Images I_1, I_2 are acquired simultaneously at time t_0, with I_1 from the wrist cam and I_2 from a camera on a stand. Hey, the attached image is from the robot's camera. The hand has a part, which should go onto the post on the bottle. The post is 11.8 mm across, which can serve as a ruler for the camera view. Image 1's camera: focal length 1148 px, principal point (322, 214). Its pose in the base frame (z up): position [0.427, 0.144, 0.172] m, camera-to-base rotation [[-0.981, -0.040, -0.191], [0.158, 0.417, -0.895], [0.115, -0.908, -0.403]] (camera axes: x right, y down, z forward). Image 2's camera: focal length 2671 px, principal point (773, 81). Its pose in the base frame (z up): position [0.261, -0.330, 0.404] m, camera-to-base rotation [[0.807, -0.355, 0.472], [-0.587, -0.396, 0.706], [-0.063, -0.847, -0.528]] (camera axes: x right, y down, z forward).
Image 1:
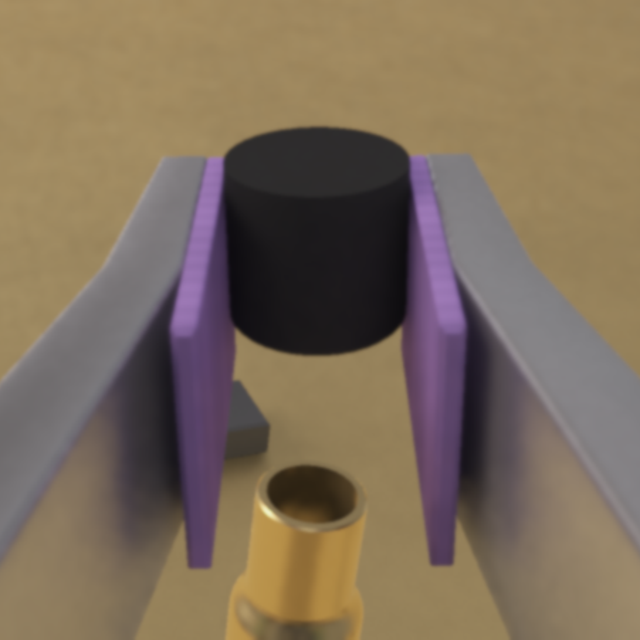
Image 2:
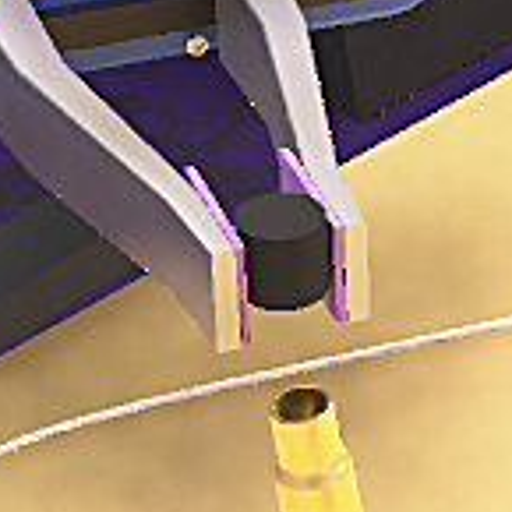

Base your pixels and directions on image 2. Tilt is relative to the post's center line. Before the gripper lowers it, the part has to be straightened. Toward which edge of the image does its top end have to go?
Left

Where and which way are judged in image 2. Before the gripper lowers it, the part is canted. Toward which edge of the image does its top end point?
Right

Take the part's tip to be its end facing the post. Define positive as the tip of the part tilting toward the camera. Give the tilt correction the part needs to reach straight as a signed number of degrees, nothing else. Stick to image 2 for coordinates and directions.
-2

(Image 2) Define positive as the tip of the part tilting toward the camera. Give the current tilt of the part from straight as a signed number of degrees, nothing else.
2

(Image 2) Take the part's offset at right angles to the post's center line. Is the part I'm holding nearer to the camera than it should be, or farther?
It's farther than it should be.
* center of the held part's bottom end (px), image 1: (318, 311)
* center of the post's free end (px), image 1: (312, 493)
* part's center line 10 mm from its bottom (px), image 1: (317, 214)
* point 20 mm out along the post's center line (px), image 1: (335, 327)
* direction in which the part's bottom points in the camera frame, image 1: [0.01, 0.91, 0.42]
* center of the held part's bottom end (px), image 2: (284, 287)
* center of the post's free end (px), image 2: (300, 404)
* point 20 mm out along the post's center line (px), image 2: (283, 318)
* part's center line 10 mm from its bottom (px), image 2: (281, 240)
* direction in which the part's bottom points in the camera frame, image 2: [-0.04, 0.88, 0.47]
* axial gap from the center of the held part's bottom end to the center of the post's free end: 23.7 mm
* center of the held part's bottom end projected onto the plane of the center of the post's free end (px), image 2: (304, 389)
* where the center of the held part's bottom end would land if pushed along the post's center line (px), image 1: (291, 514)

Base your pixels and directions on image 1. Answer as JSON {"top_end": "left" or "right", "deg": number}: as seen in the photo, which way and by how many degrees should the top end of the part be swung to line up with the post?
{"top_end": "right", "deg": 7}

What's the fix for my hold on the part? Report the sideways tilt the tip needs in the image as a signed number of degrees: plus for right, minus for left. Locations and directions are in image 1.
-7°
